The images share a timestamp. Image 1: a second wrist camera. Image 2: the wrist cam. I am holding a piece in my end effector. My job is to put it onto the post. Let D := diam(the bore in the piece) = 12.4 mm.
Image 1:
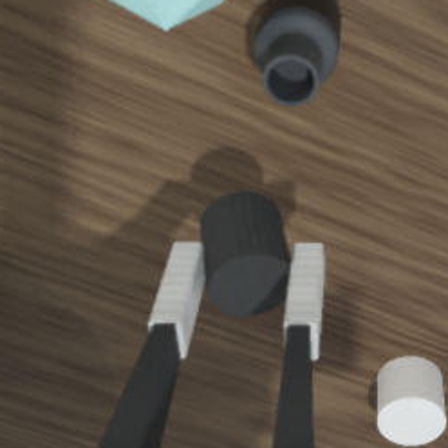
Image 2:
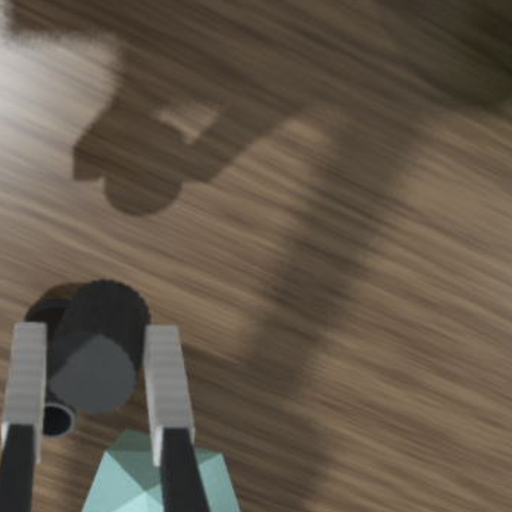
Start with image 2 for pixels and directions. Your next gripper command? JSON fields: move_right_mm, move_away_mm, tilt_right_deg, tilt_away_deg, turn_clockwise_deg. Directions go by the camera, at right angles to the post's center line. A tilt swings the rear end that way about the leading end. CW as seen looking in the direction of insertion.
{"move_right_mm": -12.8, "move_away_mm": 33.6, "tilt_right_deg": 13, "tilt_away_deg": 7, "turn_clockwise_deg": 0}
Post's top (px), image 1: (290, 81)
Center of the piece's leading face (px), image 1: (240, 222)
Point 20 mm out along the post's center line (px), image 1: (282, 130)
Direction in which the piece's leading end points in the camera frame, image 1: [-0.20, -0.63, 0.75]
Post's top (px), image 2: (51, 421)
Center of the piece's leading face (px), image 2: (109, 316)
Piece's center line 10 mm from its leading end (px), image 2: (99, 343)
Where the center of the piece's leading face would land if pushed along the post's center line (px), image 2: (108, 309)
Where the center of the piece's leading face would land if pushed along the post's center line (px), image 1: (242, 216)
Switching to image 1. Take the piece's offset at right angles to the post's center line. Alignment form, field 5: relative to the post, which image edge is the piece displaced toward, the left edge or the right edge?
Left edge
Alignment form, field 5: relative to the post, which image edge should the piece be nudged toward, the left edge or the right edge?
Right edge
